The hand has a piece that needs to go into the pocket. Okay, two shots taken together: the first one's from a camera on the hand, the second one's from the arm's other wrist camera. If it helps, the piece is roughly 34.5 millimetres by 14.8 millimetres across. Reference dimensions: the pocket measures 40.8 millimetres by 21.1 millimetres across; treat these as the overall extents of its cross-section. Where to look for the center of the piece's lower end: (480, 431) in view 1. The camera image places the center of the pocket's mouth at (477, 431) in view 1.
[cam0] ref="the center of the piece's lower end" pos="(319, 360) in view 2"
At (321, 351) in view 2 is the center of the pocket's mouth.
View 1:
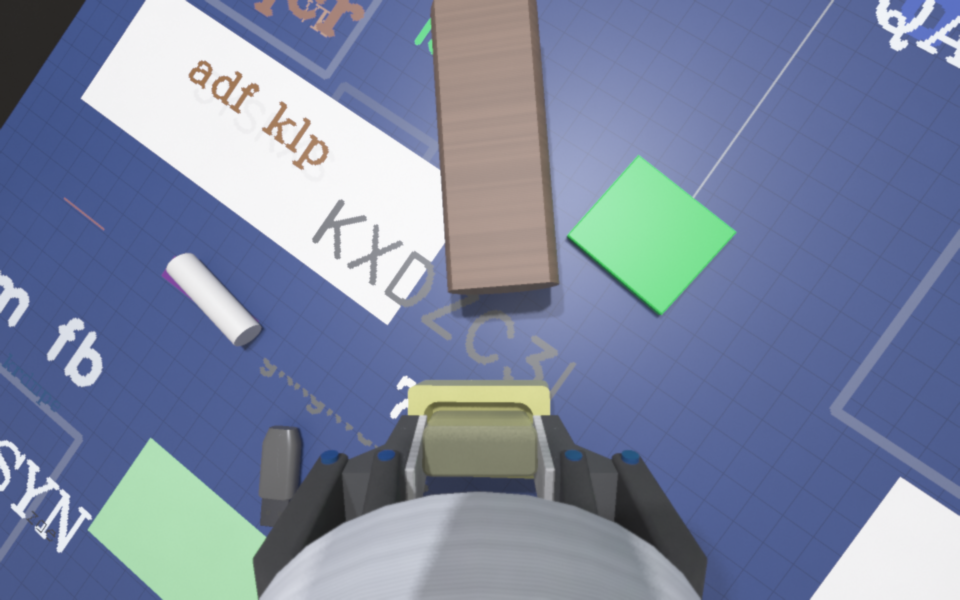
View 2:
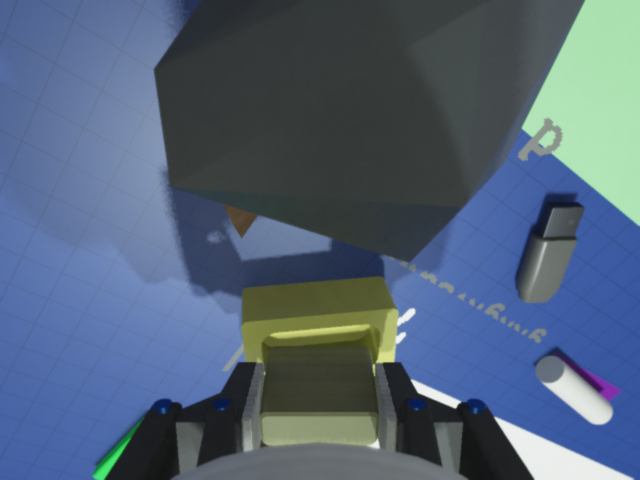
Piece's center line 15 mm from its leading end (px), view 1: (480, 441)
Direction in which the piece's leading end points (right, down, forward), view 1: [0.00, 0.07, 1.00]
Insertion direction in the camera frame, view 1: [0.13, 0.06, 0.99]
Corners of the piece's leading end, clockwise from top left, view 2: (270, 346), (368, 346), (366, 373), (272, 373)
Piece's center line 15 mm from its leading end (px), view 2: (319, 395)
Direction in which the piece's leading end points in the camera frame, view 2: [0.00, -0.52, 0.85]
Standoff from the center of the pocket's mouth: 3.2 mm
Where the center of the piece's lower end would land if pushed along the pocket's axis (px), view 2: (318, 353)
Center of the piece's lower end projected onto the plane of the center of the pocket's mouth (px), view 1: (481, 429)

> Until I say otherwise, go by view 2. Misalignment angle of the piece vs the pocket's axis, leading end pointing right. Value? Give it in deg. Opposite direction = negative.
7

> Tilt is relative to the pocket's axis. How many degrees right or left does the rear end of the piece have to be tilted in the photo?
7° right.

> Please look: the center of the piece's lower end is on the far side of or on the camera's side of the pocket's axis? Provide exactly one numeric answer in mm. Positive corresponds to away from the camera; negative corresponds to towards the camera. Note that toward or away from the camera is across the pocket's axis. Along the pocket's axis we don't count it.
0.5

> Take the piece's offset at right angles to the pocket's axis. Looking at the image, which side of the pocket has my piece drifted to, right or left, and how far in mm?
Left, 1.3 mm
